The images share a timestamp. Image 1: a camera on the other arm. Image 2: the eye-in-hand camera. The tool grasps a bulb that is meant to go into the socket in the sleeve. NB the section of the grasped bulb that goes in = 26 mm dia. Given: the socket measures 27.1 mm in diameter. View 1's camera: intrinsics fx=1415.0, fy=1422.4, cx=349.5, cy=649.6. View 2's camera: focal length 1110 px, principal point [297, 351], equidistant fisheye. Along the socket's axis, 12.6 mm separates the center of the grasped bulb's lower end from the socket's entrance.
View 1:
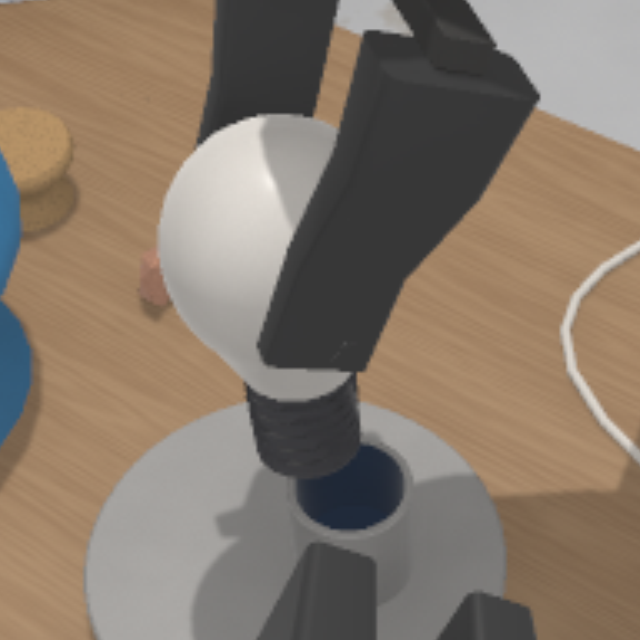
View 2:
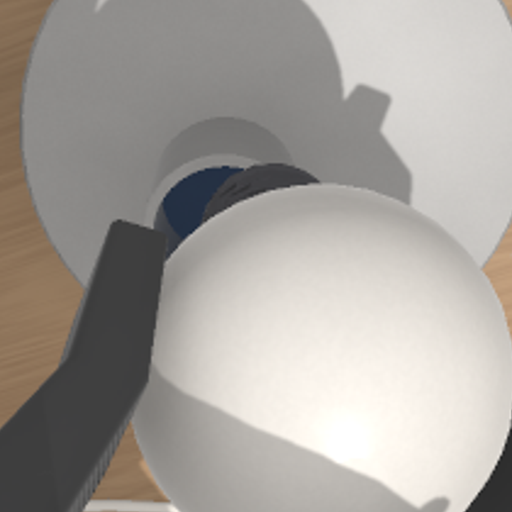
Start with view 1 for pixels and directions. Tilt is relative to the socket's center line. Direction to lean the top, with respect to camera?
Toward the camera.
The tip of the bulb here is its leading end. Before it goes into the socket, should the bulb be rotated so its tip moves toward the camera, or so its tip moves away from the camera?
It should be rotated so its tip moves away from the camera.
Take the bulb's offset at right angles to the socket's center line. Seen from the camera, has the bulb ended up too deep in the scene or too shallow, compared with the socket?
Too deep
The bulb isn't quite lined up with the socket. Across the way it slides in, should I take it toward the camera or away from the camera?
toward
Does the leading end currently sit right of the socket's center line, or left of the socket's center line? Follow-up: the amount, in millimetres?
Left, 9.0 mm
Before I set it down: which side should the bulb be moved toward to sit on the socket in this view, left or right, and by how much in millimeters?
Right, 9.0 millimeters
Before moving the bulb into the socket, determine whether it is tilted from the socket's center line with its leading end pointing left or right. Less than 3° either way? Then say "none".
none
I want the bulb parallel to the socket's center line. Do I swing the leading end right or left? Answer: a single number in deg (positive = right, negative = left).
-1.5
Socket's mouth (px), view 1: [349, 485]
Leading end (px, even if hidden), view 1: [308, 442]
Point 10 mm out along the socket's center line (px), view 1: [348, 459]
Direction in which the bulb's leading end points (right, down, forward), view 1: [0.07, 0.59, 0.81]
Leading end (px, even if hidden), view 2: [270, 230]
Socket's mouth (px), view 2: [224, 235]
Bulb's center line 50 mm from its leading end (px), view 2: [313, 355]
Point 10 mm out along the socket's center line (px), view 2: [223, 252]
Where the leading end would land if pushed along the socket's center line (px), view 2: [268, 208]
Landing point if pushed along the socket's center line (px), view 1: [312, 475]
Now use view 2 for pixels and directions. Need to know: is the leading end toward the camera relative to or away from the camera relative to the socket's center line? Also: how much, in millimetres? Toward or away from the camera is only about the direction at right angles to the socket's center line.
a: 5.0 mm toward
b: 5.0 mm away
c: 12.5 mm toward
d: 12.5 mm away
a
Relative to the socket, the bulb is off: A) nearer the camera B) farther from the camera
A
